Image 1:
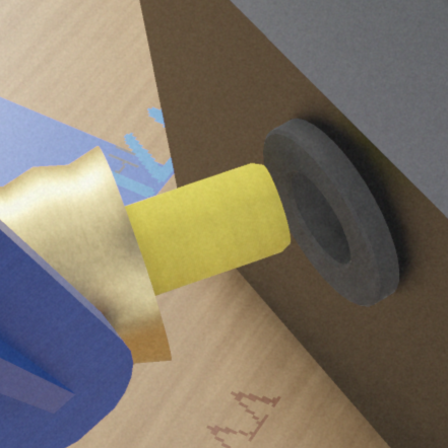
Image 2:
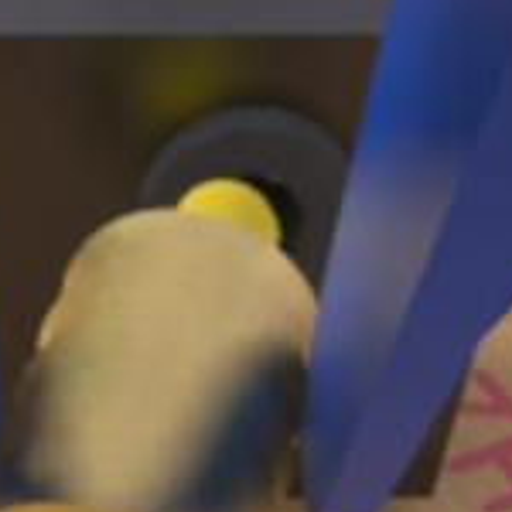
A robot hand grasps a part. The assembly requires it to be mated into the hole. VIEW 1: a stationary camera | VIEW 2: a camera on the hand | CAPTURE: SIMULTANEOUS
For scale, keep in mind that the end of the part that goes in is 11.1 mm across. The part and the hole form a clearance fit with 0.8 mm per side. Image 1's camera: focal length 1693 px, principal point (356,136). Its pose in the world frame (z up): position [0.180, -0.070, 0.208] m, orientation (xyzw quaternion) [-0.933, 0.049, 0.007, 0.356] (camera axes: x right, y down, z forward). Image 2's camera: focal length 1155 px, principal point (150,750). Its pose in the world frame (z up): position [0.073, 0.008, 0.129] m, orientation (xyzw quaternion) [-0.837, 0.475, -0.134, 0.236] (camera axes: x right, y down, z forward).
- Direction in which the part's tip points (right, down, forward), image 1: [0.93, -0.31, 0.20]

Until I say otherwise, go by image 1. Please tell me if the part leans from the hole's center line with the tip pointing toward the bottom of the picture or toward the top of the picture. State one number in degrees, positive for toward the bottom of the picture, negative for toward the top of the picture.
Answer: 11

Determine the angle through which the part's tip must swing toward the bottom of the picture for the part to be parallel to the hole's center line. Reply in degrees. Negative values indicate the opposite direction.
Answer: -11
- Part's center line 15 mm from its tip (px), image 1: (155,245)
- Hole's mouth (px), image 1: (317,220)
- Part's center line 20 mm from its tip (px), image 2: (185,349)

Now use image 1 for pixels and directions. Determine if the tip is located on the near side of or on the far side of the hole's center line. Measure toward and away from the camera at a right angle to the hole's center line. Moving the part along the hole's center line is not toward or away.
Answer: Near side
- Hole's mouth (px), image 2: (247,232)
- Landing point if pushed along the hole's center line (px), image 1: (303,188)
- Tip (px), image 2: (228,225)

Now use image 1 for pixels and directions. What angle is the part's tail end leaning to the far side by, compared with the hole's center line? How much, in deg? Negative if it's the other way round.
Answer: 9
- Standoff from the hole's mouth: 4.1 mm
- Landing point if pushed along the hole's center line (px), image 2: (226,202)
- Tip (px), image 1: (275,204)
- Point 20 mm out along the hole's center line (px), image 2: (256,353)

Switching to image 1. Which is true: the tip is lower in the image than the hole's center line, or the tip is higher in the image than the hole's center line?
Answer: Higher

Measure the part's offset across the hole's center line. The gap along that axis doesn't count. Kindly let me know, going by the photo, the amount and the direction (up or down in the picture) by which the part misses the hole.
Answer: Up, 4.2 mm
